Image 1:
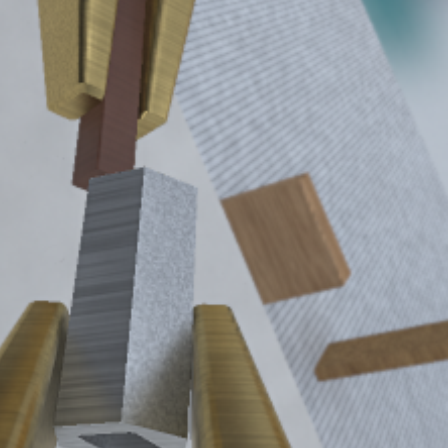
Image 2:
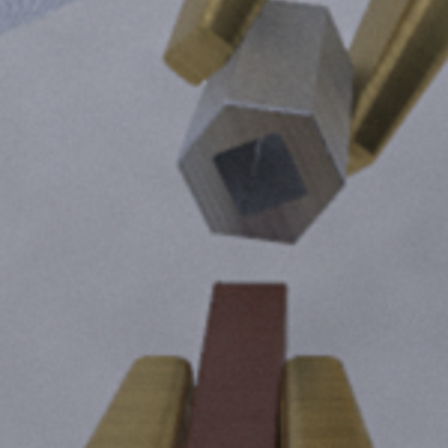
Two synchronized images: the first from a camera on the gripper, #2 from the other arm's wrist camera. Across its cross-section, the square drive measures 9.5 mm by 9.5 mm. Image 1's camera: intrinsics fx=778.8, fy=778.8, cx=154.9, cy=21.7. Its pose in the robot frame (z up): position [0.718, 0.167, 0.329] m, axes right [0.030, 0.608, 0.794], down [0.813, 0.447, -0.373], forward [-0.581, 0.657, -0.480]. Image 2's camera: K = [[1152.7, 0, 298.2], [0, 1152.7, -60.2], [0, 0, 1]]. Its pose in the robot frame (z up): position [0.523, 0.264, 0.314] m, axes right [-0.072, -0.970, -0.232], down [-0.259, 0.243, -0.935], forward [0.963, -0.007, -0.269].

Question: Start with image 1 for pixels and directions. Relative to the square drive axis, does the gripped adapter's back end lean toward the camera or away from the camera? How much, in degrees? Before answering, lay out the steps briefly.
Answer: If it were straight, the gripped adapter would be seen about 64° from end-on
It's seen about 61° from end-on
Its back end leans 64 - 61 = 3° toward the camera, so its leading end points away from the camera
So: Toward, 3°
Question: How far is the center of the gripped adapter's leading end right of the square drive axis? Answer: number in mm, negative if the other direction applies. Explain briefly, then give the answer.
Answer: Leading end at (142, 197), square drive at (102, 184)
Gap along the axis ≈ 8.7 mm
Pushed straight on, it lands at (145, 156)
Its miss has a component of 40.3 px right
Scale that way ≈ 5.02 px/mm
Offset = 40.3 / 5.02 = 8.0 mm
So: 8.0
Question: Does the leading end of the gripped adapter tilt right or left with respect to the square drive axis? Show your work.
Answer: Leading end at (142, 197)
30 mm back along its center line: (127, 364)
If it were straight, that would be at (132, 367)
The difference has a component of 5.2 px left
At about 6.21 px/mm, that's 5.2 / 6.21 = 0.8 mm
Its back end leans asin(0.8 / 30) = 2° that way, so its leading end points right
So: Right
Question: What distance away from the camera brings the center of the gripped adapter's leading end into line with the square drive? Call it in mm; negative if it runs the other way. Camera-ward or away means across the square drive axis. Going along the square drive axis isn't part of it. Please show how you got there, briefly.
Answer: Image 1: leading end at (142, 197), square drive at (102, 184)
Image 2: leading end at (259, 175), square drive at (250, 315)
Let g be the gap along the axis, d the offset away from image 1's camera, and s the offset to the right in image 1
s ≈ 8.0 mm
In image 1 it looks 1.7 mm out along the axis: 0.89 g + 0.46 d - 0.01 s = 1.7
In image 2 it looks 17.4 mm out along the axis: 0.55 g - 0.73 d + 0.4 s = 17.4
Solving: g = 8.7 mm, d = -12.9 mm
So: 12.9
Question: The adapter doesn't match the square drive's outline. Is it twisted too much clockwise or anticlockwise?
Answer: clockwise
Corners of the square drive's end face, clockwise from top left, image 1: (70, 184), (97, 168), (134, 184), (107, 199)
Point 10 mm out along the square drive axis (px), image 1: (97, 230)
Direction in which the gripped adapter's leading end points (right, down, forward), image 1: [0.07, -0.74, 0.66]
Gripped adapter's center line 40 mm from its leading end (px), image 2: (285, 59)
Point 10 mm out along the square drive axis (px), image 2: (255, 272)
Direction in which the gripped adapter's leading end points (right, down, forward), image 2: [-0.07, 0.28, -0.96]
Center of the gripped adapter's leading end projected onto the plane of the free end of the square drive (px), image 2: (255, 207)
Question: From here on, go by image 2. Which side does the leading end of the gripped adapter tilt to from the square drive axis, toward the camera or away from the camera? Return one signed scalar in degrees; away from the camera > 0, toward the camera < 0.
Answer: 1
